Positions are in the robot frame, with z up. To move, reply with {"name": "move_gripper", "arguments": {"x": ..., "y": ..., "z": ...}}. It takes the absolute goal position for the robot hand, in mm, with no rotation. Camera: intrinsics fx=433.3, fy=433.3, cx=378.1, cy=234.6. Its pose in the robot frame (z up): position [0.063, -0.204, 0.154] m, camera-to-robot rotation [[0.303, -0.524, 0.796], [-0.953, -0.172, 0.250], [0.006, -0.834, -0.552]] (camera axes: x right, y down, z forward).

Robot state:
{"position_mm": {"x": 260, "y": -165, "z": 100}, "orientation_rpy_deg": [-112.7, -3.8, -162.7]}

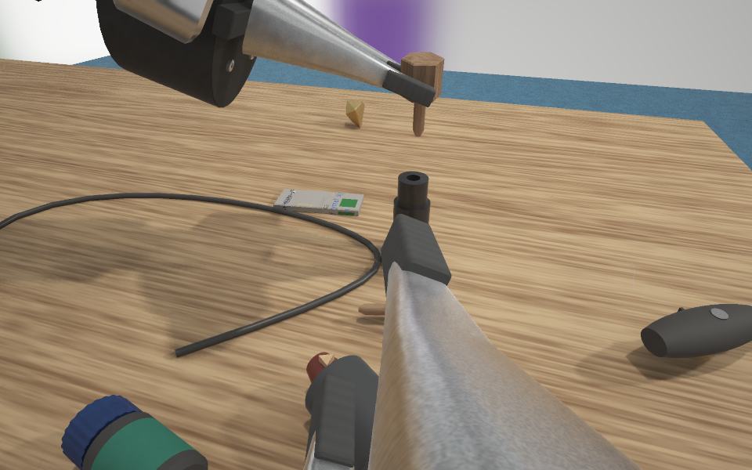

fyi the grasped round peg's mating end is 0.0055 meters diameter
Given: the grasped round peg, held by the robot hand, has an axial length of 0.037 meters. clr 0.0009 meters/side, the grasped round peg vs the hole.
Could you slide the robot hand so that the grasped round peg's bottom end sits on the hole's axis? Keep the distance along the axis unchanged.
{"name": "move_gripper", "arguments": {"x": 268, "y": -162, "z": 100}}
